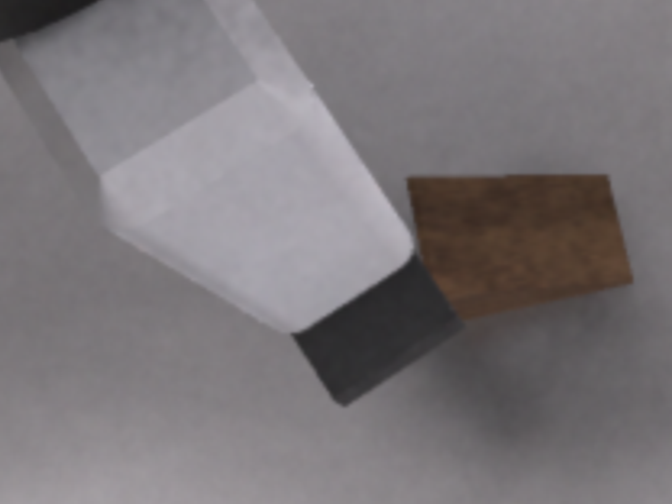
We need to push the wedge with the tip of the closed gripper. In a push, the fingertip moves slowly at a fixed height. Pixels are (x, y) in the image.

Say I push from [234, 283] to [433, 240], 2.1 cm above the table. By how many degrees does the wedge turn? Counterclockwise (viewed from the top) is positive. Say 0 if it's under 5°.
0
